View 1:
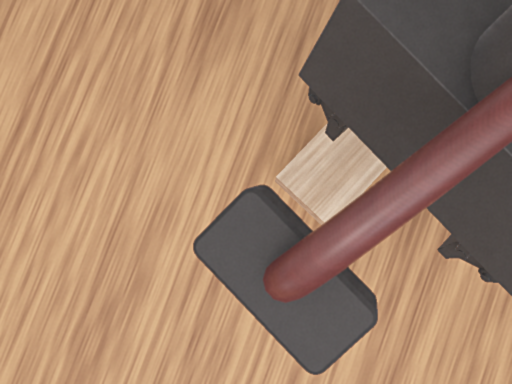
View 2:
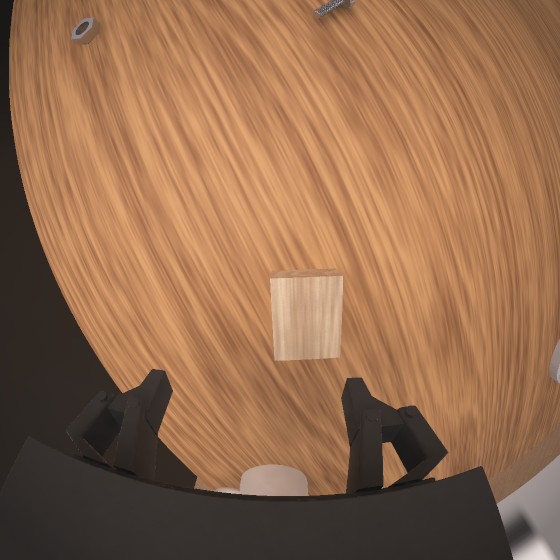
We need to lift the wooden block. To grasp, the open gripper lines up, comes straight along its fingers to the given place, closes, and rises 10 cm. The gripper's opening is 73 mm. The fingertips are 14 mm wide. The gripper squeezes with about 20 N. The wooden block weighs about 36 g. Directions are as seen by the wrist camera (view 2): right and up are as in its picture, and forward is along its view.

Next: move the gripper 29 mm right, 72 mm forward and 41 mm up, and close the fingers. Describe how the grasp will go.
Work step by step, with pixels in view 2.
Open fingertips: (253, 283) and (363, 285)
Their height above the table: 14 mm
Way in: clear.
The fingers overlap it by 11 mm from their tips.
Width at the pads: 45 mm
Once gripped, the pads press on it head-on.
Weight: about 36 g
Center of mass: (306, 314)
The pads can hold that.
Answer: It's held firmly, and lifts cleanly.

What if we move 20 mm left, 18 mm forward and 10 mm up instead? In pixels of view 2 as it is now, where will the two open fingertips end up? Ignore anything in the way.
(146, 346) and (294, 355)
